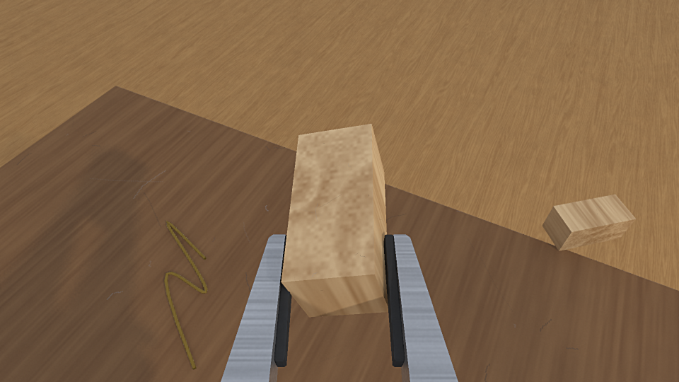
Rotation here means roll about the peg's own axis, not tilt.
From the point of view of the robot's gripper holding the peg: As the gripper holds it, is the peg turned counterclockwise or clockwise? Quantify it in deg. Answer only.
counterclockwise, 14°
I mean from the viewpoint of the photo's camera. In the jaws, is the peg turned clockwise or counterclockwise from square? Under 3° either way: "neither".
counterclockwise
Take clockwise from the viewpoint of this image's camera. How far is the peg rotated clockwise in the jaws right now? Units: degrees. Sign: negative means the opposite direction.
-14
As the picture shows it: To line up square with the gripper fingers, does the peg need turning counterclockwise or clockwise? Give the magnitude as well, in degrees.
clockwise, 14°
